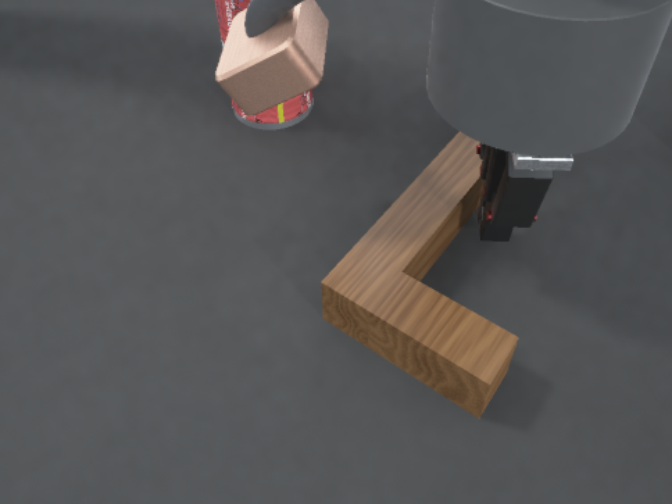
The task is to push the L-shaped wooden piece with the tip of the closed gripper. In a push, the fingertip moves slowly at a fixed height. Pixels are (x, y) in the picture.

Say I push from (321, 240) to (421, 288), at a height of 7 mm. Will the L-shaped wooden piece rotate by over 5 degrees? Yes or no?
Yes
